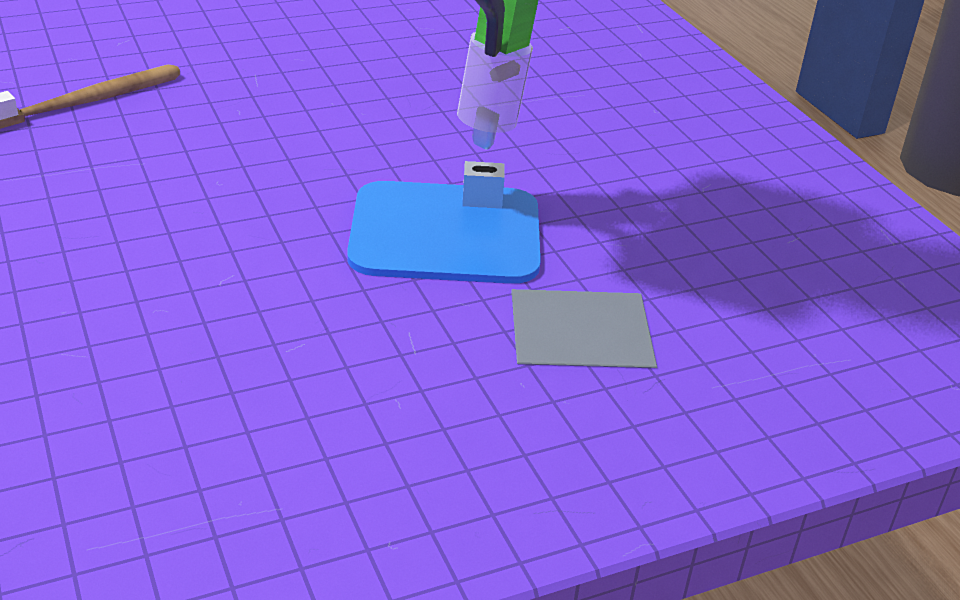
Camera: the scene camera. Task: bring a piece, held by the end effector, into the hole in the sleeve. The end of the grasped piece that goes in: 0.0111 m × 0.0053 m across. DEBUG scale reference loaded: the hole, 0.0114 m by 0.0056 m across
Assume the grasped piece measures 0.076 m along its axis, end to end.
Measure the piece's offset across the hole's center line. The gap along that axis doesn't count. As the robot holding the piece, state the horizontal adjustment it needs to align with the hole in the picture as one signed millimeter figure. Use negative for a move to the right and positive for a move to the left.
-2.0 mm

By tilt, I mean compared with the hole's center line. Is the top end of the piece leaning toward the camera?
No

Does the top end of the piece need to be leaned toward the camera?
Yes

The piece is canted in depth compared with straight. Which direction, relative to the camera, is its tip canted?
Toward the camera

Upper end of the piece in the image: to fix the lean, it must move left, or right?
left

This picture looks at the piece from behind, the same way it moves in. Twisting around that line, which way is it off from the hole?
Clockwise.

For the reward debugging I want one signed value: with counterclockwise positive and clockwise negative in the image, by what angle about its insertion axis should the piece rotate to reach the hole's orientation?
38°

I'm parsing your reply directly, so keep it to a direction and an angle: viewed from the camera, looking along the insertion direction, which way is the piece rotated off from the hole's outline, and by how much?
clockwise 38°

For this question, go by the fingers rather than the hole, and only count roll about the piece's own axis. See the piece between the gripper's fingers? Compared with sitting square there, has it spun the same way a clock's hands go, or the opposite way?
It has spun the same way as a clock's hands, by 13°.

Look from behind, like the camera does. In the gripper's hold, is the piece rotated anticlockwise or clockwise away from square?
It's rotated clockwise by 13 degrees.
